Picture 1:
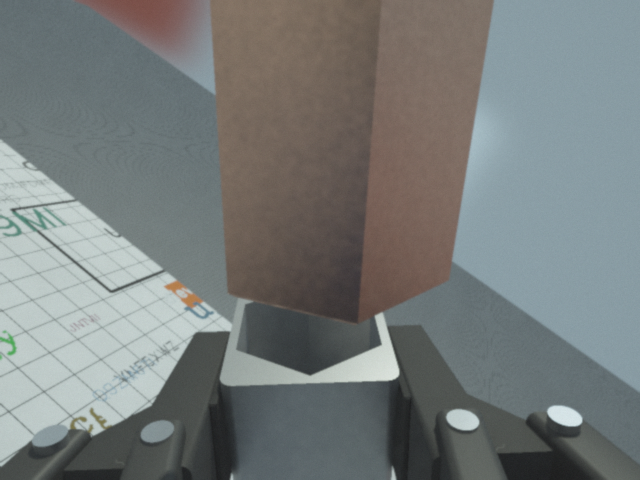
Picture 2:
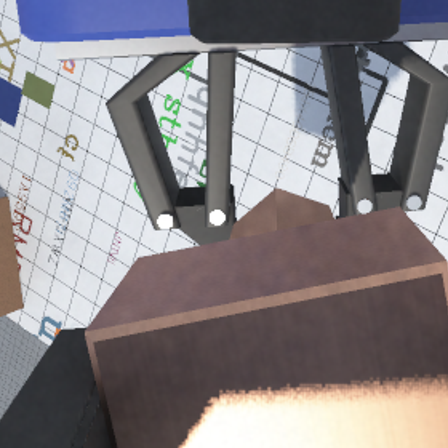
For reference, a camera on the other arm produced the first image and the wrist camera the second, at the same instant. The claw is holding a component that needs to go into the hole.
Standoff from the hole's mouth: 27.8 mm
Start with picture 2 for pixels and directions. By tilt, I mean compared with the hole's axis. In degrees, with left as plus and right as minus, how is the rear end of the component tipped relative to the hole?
+2°
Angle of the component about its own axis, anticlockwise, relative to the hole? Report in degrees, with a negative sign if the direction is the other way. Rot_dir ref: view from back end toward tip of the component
+7
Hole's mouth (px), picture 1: (308, 323)
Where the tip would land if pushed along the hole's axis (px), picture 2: (281, 220)
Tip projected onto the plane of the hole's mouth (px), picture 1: (331, 425)
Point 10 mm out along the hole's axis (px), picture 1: (307, 280)
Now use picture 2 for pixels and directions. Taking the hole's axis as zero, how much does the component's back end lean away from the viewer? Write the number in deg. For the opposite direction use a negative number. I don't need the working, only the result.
-1
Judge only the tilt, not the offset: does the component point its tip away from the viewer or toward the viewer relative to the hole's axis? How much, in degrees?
Away, 1°
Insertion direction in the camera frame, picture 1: [0.01, 0.91, 0.41]
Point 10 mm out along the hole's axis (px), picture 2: (299, 317)
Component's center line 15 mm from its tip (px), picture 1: (335, 146)
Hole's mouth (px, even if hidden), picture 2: (296, 307)
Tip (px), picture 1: (330, 263)
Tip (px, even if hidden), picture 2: (286, 241)
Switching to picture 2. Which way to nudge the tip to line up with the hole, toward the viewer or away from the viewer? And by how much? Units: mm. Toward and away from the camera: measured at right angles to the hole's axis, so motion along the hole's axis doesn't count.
Away, 27.5 mm
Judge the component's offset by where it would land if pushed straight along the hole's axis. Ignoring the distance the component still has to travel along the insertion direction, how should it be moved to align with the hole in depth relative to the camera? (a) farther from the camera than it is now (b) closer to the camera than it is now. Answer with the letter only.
a
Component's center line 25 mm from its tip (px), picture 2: (288, 265)
